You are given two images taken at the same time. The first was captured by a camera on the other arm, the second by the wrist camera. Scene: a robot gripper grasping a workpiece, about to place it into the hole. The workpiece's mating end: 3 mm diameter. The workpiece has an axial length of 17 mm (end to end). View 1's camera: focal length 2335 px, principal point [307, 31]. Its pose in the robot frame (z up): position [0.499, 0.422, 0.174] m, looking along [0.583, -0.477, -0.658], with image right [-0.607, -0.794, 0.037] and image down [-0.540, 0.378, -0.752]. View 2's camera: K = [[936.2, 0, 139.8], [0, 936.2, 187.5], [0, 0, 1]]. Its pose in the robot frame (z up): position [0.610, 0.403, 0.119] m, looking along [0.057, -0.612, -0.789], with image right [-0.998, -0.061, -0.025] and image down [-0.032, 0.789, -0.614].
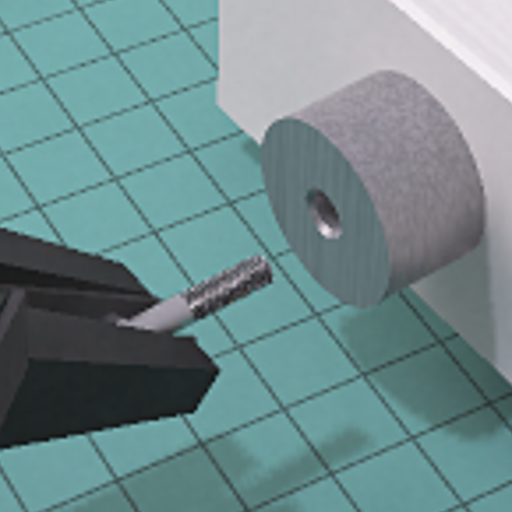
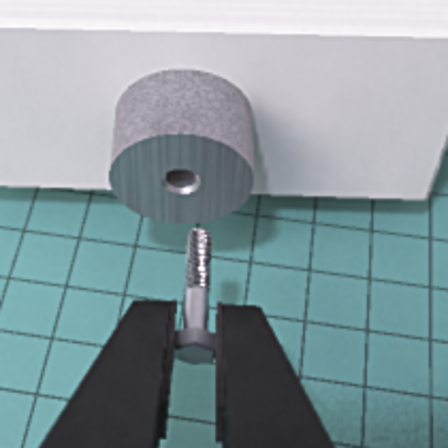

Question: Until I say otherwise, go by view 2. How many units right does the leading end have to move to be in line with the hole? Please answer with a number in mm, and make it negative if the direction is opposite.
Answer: -2.6
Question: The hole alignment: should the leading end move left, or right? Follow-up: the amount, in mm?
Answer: Left, 2.6 mm
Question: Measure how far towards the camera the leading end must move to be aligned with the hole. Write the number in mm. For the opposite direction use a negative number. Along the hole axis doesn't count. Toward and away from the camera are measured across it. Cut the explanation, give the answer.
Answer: -0.3
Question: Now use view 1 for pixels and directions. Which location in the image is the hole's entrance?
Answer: [323, 213]
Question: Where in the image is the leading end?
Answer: [264, 268]
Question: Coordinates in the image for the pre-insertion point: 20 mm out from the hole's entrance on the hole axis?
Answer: [138, 309]
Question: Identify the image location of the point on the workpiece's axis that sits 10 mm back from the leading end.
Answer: [169, 317]
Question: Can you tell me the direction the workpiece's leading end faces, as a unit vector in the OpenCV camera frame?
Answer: [0.80, -0.37, 0.47]
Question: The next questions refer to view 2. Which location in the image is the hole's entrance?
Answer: [181, 181]
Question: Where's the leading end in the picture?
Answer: [199, 234]
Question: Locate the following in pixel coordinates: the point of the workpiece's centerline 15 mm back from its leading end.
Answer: [195, 342]
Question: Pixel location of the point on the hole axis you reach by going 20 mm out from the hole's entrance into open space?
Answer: [175, 316]
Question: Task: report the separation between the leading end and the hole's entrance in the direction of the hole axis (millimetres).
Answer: 8.5 mm
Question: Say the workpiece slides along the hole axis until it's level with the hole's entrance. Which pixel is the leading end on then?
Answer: [201, 180]
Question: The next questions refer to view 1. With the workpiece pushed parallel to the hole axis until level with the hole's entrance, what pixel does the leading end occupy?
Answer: [341, 227]
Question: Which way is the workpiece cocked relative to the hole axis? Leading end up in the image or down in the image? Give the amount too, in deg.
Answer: Down, 0.6°
